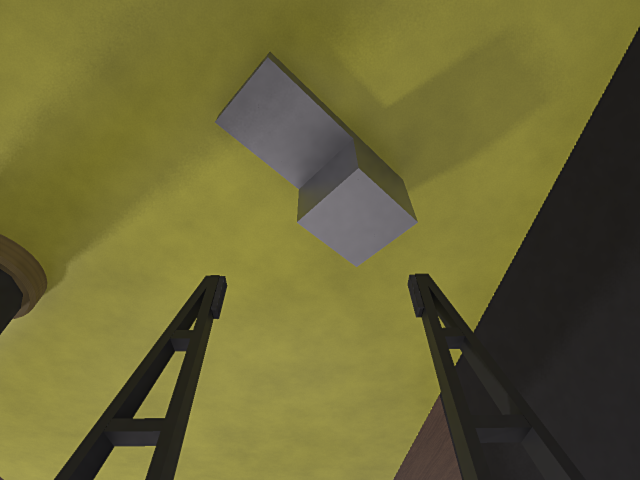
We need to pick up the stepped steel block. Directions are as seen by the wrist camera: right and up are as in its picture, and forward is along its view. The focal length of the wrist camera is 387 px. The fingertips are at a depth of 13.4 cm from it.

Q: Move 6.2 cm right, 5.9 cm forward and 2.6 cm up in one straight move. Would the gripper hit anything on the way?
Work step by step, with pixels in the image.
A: Path of the gripper's tip: (317, 279) to (441, 216)
Height above the table: 13.8 cm to 7.7 cm
Nothing is in the way.
Answer: No

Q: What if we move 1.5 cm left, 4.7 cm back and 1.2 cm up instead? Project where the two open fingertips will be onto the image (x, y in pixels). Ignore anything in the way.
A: (109, 250) and (387, 248)

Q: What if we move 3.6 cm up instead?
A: (226, 176) and (408, 175)

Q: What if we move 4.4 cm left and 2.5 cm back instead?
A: (48, 289) and (272, 287)

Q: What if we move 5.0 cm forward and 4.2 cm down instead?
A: (252, 356) and (384, 355)

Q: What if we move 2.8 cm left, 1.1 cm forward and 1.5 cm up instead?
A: (159, 237) and (328, 236)

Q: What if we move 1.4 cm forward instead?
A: (235, 276) and (399, 275)

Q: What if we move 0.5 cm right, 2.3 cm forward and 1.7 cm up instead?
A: (252, 232) and (406, 231)

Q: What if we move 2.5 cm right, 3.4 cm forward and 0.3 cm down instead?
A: (302, 279) and (446, 278)
